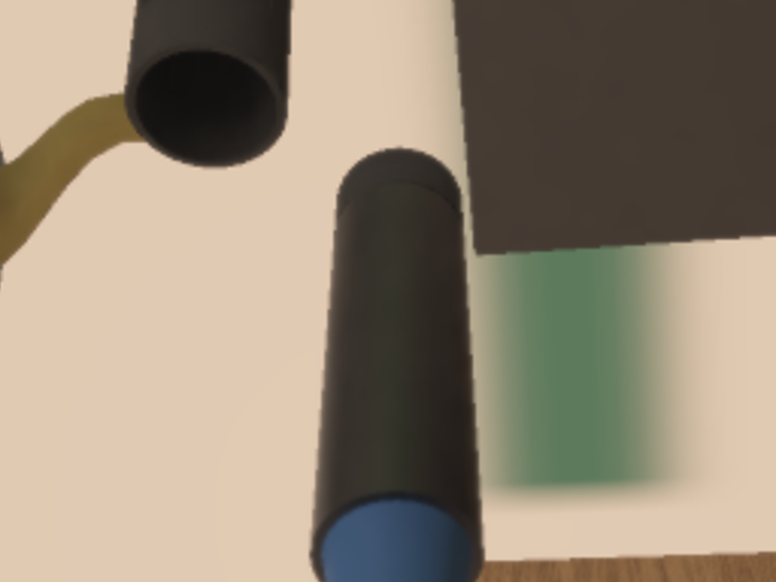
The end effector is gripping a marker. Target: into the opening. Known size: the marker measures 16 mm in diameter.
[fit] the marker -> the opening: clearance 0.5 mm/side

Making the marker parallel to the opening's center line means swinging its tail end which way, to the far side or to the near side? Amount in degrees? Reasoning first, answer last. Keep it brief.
If it were straight, the marker would be seen about 44° from end-on
It's seen about 29° from end-on
Its tail end leans 44 - 29 = 15° to the near side, so its leading end points to the far side
Final answer: 15° to the far side
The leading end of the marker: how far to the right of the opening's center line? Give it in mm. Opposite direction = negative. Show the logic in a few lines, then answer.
Leading end at (399, 201), opening at (206, 108)
Gap along the axis ≈ 3.6 mm
Pushed straight in, it lands at (398, 181)
Its miss has a component of 193.7 px right
Scale that way ≈ 8.03 px/mm
Offset = 193.7 / 8.03 = 24.1 mm
Final answer: 24.1
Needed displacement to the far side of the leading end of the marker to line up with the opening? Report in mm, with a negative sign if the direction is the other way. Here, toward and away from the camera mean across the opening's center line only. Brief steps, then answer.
Leading end at (399, 201), opening at (206, 108)
Gap along the axis ≈ 3.6 mm
Pushed straight in, it lands at (398, 181)
Its miss has a component of 65.0 px to the far side
Scale that way ≈ 6.18 px/mm
Offset = 65.0 / 6.18 = 10.5 mm
Final answer: -10.5
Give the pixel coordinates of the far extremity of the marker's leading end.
(395, 249)
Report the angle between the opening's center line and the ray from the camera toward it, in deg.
41
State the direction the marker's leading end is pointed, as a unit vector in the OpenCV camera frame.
[0.01, -0.67, 0.74]
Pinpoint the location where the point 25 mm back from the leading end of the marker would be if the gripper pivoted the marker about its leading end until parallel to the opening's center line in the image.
(404, 354)
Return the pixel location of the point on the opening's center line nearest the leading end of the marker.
(204, 129)
